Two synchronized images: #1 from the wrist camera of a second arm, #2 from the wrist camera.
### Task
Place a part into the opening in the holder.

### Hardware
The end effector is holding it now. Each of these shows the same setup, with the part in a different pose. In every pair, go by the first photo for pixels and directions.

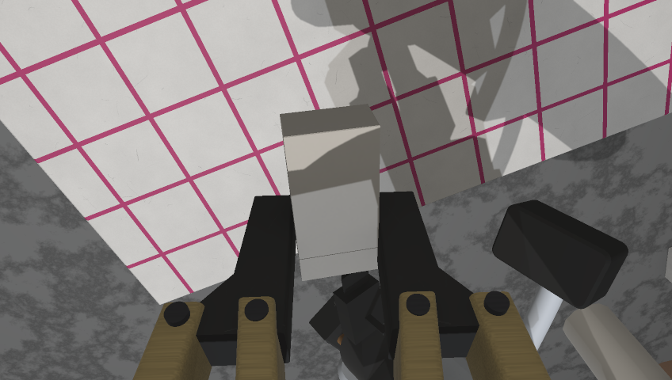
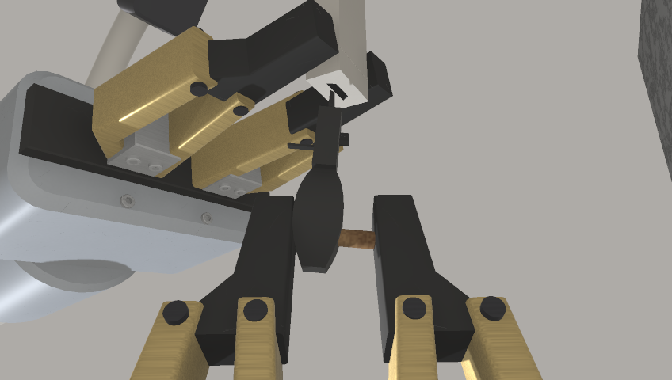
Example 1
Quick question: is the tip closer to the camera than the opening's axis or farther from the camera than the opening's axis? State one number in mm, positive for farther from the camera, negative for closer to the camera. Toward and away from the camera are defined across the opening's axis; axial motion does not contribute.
0.7
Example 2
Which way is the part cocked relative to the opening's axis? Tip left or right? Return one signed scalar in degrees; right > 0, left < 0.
-7

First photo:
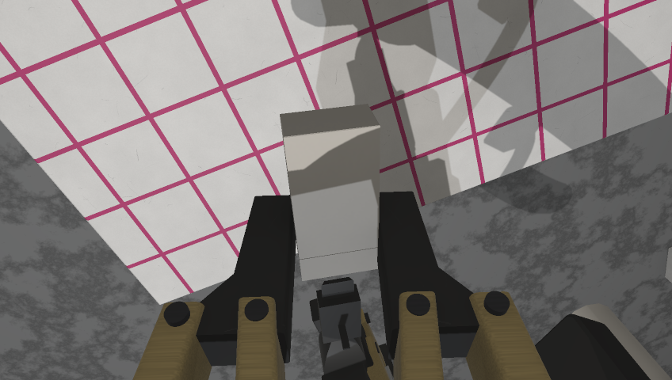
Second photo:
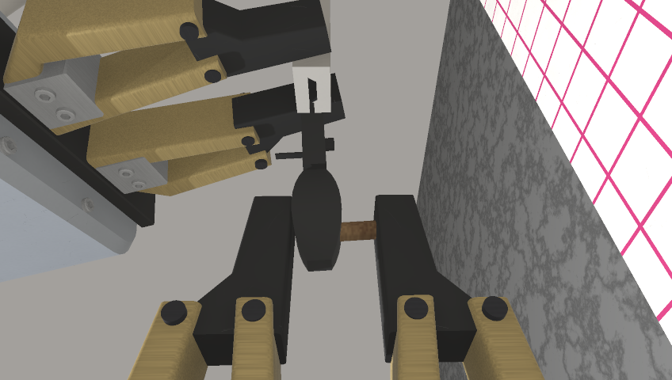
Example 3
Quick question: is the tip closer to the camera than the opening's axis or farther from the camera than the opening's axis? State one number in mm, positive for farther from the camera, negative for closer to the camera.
0.0
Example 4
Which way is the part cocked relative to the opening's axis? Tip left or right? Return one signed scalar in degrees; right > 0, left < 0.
0
